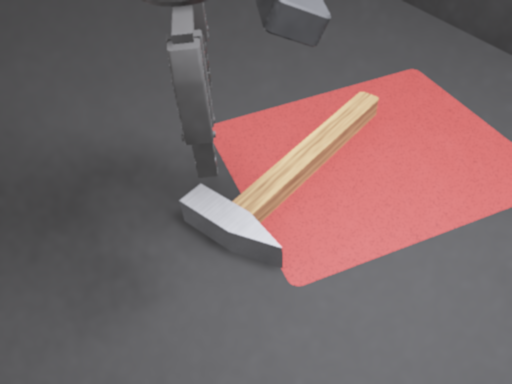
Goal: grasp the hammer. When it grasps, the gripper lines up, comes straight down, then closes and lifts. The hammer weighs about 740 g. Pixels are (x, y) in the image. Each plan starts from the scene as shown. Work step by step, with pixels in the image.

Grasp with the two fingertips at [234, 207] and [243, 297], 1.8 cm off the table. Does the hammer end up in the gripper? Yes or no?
Way in: a finger hits the hammer at [226, 199].
Answer: No

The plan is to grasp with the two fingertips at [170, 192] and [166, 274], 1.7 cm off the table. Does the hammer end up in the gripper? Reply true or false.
Way in: clear.
Between the pads: nothing. They close 0.5 cm to the side of it.
Answer: false
